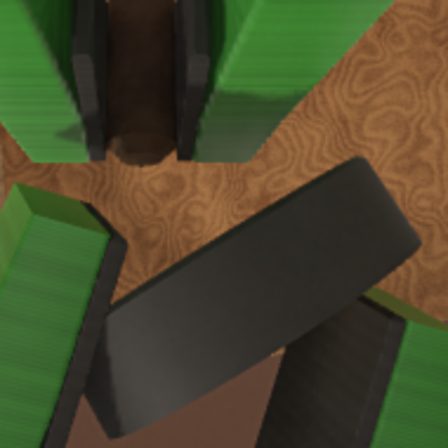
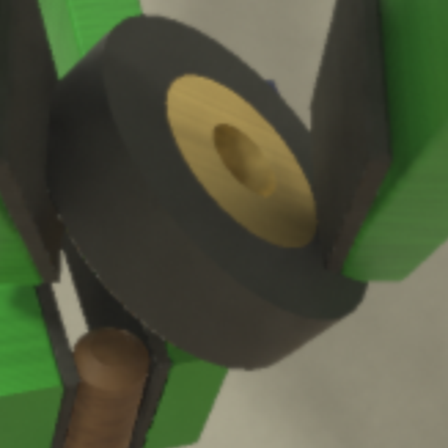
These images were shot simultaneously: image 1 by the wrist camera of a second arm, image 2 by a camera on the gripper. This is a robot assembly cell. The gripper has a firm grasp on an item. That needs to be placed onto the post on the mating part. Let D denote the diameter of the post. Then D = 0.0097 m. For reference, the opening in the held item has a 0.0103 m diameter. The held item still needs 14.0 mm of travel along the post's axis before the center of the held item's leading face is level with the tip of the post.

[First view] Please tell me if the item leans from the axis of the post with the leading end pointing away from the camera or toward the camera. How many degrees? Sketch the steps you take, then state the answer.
If it were straight, the item would be seen about 76° from end-on
It's seen about 88° from end-on
Its back end leans 88 - 76 = 12° away from the camera, so its leading end points toward the camera
Answer: 12° toward
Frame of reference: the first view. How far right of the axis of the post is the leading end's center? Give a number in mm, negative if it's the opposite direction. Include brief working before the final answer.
Leading end at x=210, y=247, post at x=141, y=159
Gap along the axis ≈ 14.0 mm
Pushed straight on, it lands at x=206, y=139
Its miss has a component of 65.7 px right
Scale that way ≈ 7.62 px/mm
Offset = 65.7 / 7.62 = 8.6 mm
Answer: 8.6
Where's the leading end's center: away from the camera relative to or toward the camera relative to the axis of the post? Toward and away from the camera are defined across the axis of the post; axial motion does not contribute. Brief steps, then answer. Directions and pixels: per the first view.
The first view: leading end at x=210, y=247, post at x=141, y=159
The second view: leading end at x=175, y=215, post at x=112, y=347
Let g be the gap along the axis, d the offset away from the first view's camera, and s the offset to the right in the first view
s ≈ 8.6 mm
In the first view it looks 10.6 mm out along the axis: 0.94 g + 0.33 d - 0.01 s = 10.6
In the second view it looks 17.0 mm out along the axis: 0.62 g - 0.69 d + 0.37 s = 17.0
Solving: g = 14.0 mm, d = -7.5 mm
Answer: Toward
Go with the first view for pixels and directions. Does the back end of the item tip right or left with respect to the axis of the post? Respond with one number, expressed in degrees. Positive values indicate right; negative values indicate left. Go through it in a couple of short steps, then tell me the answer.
Leading end at x=210, y=247
10 mm back along its center line: x=255, y=321
If it were straight, that would be at x=213, y=332
The difference has a component of 43.5 px right
At about 8.54 px/mm, that's 43.5 / 8.54 = 5.1 mm
Its back end leans asin(5.1 / 10) = 31° that way, so its leading end points left
Answer: 31
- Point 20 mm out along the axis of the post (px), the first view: x=141, y=310
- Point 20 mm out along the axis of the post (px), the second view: x=136, y=236
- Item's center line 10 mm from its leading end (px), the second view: x=232, y=169
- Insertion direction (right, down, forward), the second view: [-0.18, 0.72, 0.67]
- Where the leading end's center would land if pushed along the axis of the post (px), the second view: x=157, y=290
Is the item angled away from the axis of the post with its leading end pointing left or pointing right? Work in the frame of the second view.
Left
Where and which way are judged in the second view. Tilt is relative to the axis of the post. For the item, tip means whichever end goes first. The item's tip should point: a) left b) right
b
